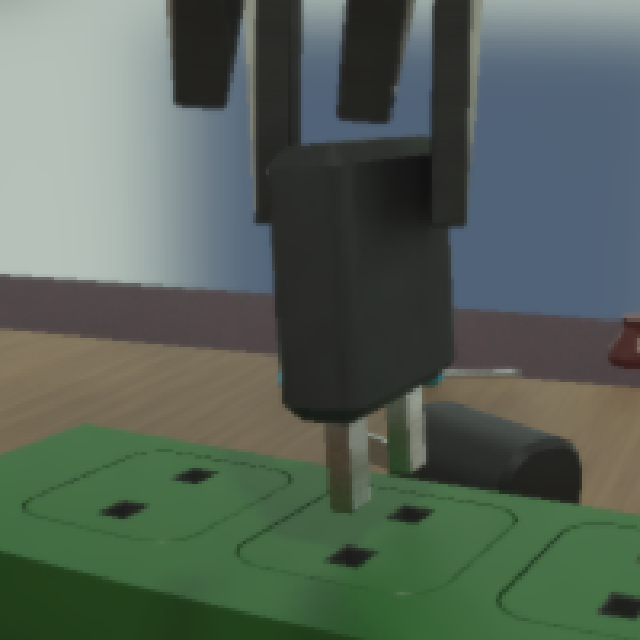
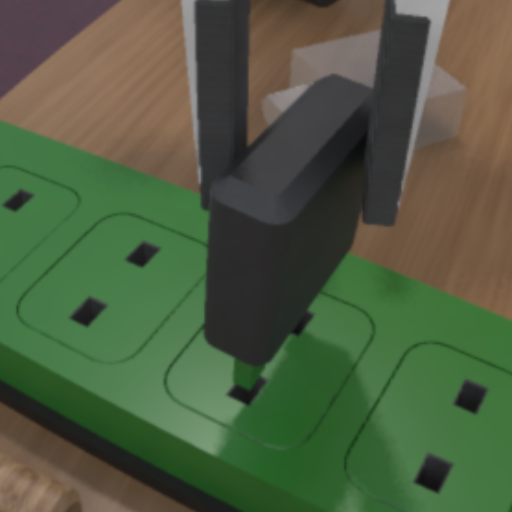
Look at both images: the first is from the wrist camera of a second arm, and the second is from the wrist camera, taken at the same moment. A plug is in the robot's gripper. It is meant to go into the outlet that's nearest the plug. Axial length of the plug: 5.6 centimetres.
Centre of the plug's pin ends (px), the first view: x=380, y=488
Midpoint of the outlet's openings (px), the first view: x=382, y=534
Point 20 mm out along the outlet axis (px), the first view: x=384, y=415
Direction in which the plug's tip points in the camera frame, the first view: [0.06, 0.98, 0.16]
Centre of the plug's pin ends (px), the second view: x=274, y=340
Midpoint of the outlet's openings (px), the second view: x=272, y=352
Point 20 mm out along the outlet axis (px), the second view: x=274, y=290
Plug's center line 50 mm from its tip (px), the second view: x=303, y=156
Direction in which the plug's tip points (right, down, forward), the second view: [-0.16, 0.60, 0.79]
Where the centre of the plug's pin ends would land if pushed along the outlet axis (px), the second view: x=273, y=361
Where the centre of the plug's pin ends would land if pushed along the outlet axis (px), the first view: x=379, y=529
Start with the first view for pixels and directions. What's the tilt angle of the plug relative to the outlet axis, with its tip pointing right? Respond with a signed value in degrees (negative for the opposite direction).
4
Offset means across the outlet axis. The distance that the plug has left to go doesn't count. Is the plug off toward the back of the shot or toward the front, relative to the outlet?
Toward the back
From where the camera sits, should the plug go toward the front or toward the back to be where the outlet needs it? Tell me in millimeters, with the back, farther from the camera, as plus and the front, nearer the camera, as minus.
-2 mm
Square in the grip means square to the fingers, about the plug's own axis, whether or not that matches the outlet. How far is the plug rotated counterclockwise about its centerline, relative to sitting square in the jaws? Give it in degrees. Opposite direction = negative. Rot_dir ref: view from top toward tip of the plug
-23
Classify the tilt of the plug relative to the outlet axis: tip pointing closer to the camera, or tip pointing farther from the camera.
Closer
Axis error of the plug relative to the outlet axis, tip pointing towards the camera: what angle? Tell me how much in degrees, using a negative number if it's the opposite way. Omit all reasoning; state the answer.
2
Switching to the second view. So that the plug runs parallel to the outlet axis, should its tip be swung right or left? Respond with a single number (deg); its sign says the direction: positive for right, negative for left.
4
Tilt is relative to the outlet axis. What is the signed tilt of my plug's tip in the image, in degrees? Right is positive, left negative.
-4°
